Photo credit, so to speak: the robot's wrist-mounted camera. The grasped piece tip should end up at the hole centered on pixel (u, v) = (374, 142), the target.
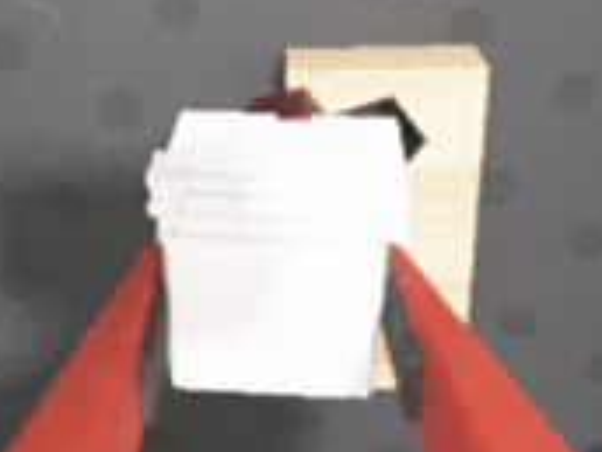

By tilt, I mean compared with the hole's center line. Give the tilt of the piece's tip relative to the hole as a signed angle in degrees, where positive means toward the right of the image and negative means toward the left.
+3°

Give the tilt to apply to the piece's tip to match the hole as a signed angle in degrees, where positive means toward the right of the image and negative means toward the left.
-3°

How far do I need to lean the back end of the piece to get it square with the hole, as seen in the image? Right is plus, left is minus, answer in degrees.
3°

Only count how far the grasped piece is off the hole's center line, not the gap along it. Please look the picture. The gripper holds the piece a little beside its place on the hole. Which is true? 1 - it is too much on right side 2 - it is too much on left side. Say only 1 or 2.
2

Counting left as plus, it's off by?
17.2 mm

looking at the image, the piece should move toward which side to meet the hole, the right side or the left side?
the right side

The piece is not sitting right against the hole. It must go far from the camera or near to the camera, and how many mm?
Far from the camera, by 6.9 mm.

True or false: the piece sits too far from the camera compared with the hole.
False

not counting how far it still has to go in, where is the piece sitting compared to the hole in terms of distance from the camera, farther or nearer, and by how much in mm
nearer, 6.9 mm
